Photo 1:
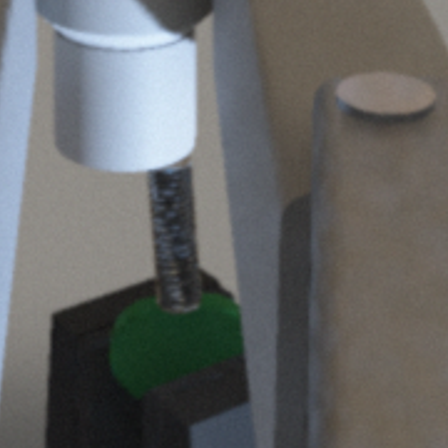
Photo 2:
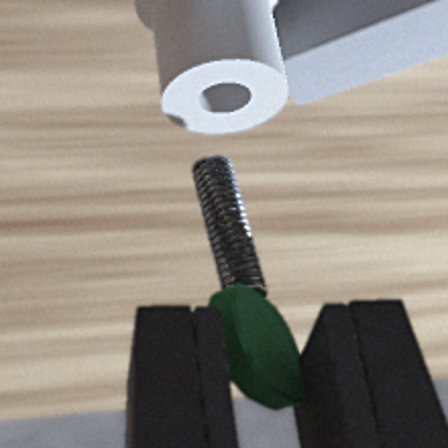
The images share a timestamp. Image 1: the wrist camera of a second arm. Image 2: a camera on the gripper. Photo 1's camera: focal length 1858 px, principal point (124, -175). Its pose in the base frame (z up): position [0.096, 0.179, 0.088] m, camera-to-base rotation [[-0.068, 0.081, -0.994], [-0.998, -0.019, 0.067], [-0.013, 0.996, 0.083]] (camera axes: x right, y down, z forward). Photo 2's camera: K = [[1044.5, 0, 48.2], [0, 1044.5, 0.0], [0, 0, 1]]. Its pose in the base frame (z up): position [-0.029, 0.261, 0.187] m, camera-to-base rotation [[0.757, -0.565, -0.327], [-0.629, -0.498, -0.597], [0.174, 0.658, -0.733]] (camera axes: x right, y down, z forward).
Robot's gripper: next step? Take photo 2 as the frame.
Swing the held thumb screw's rear end 6° to the left and 2° nearer to the camera, pivoting on its tip. Shift the held thumb screw 2.2 mm to the right and 5.0 mm nearer to the camera. Then push it straight in.
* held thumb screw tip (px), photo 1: (168, 159)
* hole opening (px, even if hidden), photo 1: (124, 139)
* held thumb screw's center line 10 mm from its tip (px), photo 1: (177, 269)
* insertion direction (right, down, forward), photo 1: [0.00, -0.96, -0.27]
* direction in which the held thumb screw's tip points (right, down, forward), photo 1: [-0.08, -0.98, -0.20]
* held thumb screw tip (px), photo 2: (210, 164)
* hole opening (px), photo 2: (224, 98)
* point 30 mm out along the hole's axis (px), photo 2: (280, 436)
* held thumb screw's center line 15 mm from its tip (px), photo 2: (252, 319)
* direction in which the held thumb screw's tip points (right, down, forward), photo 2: [-0.13, -0.76, 0.63]
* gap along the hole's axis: 3.7 mm
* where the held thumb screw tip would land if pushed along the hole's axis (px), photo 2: (205, 131)
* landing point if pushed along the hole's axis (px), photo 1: (168, 119)

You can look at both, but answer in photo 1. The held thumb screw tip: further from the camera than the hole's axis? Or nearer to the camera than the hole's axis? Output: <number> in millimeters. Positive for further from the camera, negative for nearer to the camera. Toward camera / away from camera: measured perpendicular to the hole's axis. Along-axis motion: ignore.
4.0

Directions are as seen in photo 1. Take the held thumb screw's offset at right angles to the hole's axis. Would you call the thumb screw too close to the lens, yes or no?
No
